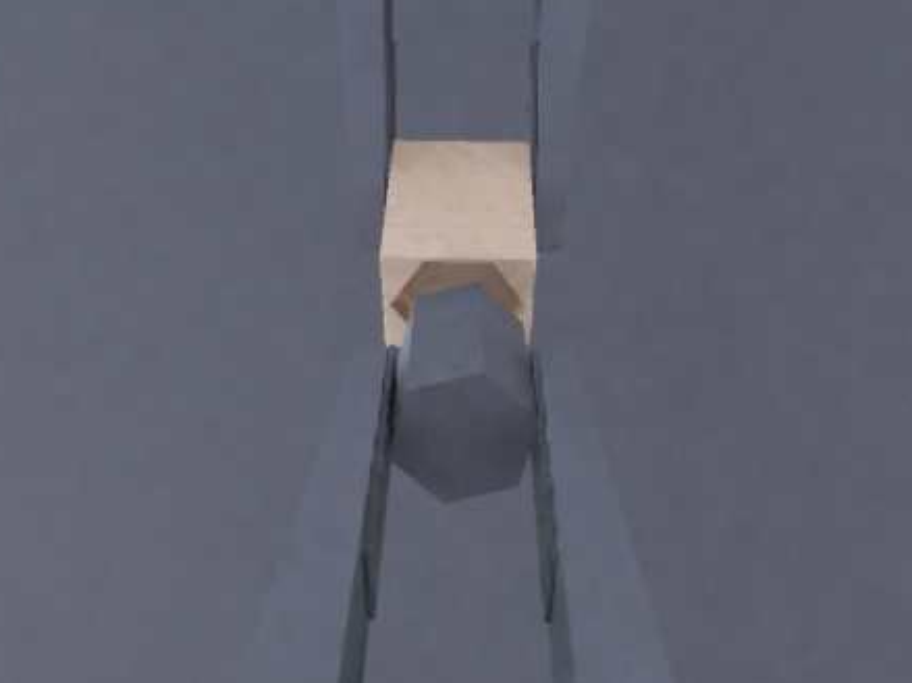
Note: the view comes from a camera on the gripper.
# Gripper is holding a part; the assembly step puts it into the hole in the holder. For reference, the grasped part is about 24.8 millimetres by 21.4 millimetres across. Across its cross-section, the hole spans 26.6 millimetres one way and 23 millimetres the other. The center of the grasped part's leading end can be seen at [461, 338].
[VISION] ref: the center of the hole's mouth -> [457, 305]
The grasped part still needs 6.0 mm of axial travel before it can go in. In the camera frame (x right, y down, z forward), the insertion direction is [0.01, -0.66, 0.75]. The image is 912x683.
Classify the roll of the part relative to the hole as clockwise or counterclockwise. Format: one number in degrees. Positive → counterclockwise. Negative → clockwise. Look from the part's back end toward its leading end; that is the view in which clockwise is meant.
16

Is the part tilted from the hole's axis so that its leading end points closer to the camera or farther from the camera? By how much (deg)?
Farther, 21°

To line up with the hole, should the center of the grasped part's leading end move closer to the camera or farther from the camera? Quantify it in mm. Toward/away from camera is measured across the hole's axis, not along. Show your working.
Leading end at [461, 338], hole at [457, 305]
Gap along the axis ≈ 6.0 mm
Pushed straight in, it lands at [461, 315]
Its miss has a component of 10.4 px farther from the camera
Scale that way ≈ 3.55 px/mm
Offset = 10.4 / 3.55 = 2.9 mm
Final answer: Closer, 2.9 mm

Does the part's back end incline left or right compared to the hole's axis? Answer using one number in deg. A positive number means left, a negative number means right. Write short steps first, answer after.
Leading end at [461, 338]
30 mm back along its center line: [463, 422]
If it were straight, that would be at [458, 471]
The difference has a component of 3.4 px right
At about 6.07 px/mm, that's 3.4 / 6.07 = 0.6 mm
Its back end leans asin(0.6 / 30) = 1° that way, so its leading end points left
Final answer: -1

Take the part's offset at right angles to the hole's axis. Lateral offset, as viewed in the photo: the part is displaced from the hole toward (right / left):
Right

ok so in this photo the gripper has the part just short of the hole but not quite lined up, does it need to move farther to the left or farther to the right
farther to the left
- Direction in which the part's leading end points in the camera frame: [-0.02, -0.35, 0.94]
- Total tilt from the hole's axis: 21°
